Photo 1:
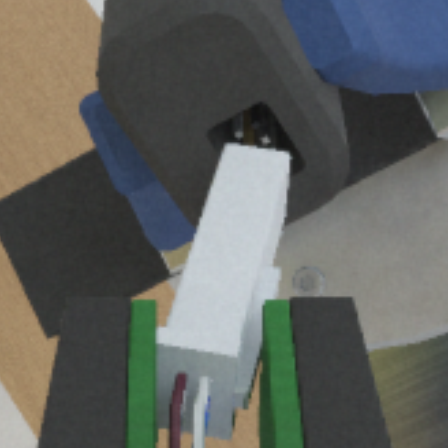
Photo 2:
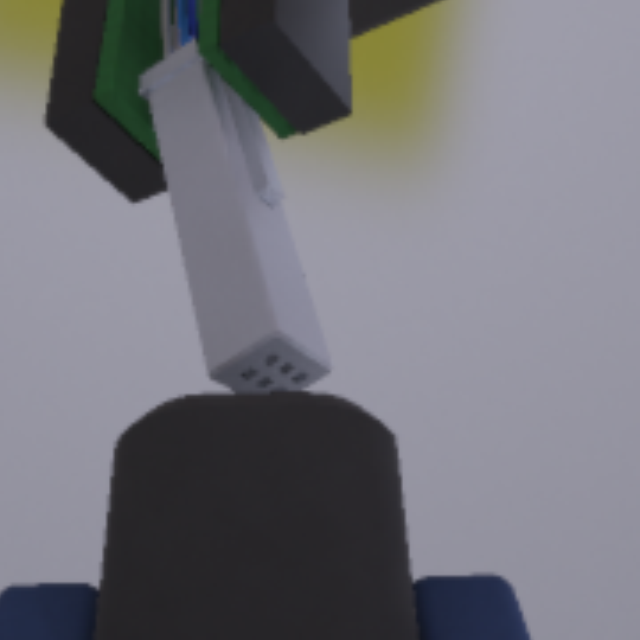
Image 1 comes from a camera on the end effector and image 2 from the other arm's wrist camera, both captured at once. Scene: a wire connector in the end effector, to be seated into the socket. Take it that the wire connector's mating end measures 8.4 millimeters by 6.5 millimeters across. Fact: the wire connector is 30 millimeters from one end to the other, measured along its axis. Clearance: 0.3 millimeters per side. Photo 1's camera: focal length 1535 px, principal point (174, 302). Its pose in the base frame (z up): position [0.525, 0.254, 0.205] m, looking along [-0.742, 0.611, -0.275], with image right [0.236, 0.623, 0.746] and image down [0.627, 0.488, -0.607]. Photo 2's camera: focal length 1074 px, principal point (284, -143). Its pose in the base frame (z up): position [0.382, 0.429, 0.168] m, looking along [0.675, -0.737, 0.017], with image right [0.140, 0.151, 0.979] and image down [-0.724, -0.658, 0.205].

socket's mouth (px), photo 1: (256, 149)
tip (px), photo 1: (255, 181)
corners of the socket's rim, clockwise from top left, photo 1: (203, 132), (264, 98), (309, 167), (248, 198)
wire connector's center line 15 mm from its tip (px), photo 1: (226, 278)
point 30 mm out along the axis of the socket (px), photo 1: (268, 322)
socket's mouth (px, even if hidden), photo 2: (278, 458)
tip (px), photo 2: (273, 374)
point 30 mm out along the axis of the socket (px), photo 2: (272, 122)
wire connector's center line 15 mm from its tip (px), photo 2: (229, 210)
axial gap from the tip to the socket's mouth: 0.60 cm
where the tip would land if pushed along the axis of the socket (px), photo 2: (274, 459)
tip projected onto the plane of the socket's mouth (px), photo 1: (253, 150)
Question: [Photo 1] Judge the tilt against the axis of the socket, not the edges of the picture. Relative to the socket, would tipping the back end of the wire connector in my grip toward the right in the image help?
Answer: Yes
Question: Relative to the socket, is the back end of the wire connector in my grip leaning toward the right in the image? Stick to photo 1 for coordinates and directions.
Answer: No
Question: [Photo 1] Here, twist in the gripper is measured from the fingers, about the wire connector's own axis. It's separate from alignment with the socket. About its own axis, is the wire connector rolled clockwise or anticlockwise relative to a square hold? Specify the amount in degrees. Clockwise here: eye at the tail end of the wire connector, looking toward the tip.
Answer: 1.5° clockwise
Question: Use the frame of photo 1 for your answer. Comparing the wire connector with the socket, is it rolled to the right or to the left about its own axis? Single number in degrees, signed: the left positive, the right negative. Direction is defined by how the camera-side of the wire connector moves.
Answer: -34.1
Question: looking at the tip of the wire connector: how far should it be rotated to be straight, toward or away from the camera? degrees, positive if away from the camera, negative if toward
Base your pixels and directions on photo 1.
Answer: +5.6°
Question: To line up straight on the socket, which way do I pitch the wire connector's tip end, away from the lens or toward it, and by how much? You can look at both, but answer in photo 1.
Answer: Away from the lens, 5.6°
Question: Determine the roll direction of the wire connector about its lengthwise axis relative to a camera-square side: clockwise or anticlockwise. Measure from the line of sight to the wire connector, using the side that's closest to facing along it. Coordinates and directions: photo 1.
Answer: anticlockwise
